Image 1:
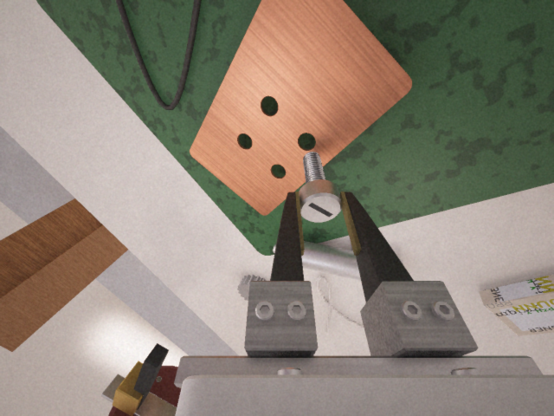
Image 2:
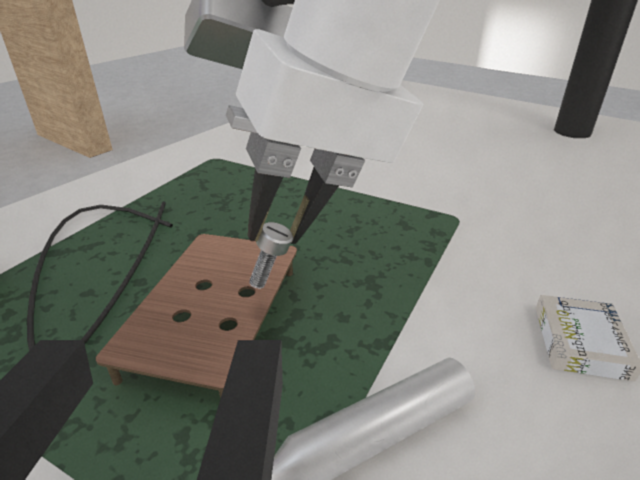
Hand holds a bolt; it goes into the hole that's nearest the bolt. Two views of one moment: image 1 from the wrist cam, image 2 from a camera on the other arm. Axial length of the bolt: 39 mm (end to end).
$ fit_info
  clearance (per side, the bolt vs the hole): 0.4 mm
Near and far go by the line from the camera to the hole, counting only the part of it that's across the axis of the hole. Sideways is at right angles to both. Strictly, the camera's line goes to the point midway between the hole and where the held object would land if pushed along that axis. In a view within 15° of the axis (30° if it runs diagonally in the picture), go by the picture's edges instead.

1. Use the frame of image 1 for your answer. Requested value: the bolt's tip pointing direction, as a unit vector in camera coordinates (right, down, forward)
[0.00, -0.73, 0.69]
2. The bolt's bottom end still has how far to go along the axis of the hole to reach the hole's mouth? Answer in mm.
8.9 mm
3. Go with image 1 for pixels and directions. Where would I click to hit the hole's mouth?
[306, 142]
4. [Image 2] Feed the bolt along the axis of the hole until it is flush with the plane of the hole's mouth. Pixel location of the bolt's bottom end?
[258, 294]
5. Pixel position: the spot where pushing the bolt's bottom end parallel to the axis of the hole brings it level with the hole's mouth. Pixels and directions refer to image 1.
[314, 152]
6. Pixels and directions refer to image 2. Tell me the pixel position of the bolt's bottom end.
[256, 283]
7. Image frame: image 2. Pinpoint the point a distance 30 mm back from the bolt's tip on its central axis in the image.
[272, 244]
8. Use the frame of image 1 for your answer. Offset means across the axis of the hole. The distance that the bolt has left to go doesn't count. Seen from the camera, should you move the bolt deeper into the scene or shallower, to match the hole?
Shallower
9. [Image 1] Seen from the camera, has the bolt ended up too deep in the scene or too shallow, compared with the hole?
Too deep
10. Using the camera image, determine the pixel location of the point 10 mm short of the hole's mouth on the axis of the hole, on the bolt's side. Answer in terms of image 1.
[302, 148]
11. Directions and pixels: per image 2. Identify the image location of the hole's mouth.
[246, 291]
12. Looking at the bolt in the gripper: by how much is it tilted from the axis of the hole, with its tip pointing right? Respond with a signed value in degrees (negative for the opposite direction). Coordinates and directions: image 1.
-21
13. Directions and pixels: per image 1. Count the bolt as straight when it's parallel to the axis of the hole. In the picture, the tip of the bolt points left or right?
left
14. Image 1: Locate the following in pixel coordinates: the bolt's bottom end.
[311, 158]
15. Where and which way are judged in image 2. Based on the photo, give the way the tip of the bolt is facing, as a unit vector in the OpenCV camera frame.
[-0.36, 0.78, 0.51]
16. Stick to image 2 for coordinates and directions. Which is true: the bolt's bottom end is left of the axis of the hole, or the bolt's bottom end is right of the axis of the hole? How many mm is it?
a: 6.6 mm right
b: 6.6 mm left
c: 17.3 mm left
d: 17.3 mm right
a
